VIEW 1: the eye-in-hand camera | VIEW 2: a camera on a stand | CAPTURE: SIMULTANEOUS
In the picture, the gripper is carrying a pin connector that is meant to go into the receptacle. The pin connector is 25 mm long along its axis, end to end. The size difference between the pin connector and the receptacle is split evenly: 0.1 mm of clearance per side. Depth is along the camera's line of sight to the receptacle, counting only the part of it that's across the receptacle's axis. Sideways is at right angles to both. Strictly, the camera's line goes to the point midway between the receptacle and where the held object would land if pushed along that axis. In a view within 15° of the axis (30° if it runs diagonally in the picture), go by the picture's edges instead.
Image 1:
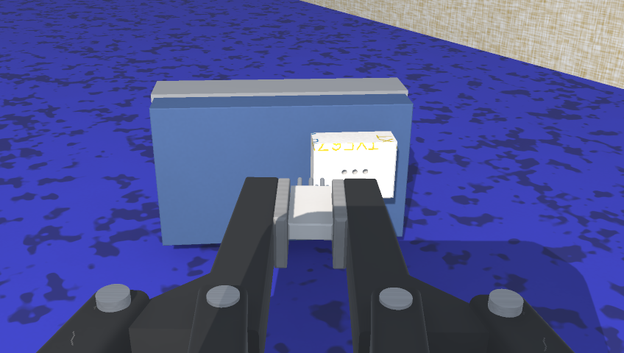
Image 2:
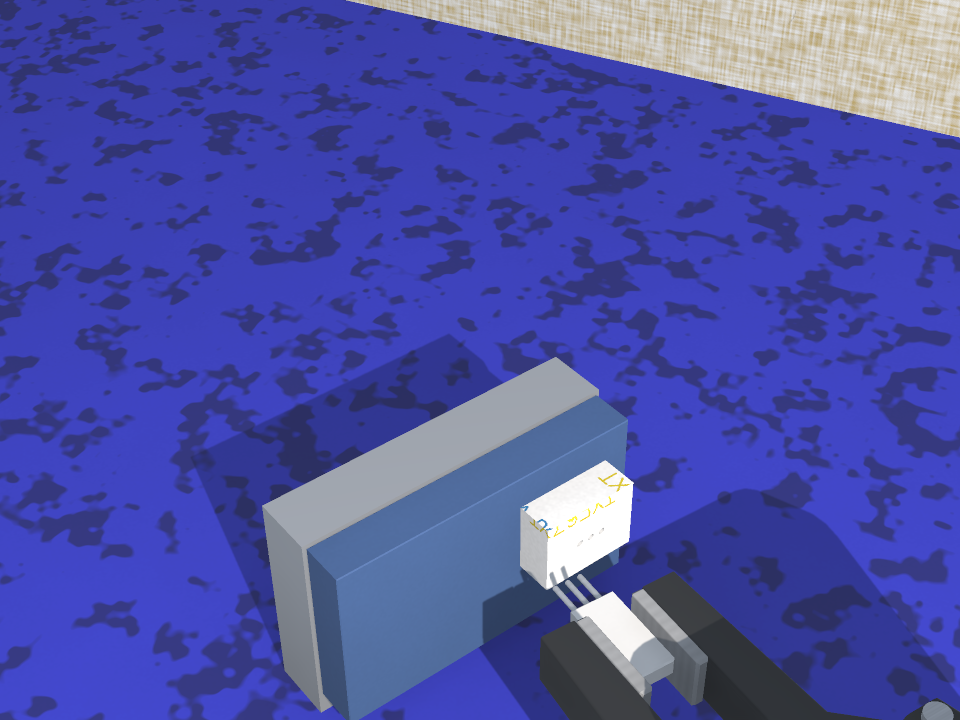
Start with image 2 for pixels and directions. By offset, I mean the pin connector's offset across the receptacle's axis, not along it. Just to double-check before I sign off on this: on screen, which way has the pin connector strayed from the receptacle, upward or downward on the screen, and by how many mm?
Downward, 8.6 mm
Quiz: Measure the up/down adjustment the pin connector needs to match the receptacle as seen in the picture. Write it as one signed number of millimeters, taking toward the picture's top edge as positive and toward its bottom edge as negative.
+8.6 mm
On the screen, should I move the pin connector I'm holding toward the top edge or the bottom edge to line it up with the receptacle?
top
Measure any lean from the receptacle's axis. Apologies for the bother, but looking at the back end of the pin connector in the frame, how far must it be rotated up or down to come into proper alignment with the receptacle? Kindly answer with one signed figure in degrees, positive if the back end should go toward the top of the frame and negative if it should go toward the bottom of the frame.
+5°
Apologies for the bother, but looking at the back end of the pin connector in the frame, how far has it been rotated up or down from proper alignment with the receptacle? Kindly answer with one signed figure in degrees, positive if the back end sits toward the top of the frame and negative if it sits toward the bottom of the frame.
-5°
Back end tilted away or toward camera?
toward
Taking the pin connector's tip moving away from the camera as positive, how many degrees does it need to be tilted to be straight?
-3°
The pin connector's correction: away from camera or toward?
Away from the camera.
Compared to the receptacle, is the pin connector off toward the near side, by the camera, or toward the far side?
Toward the near side, 7.3 mm.
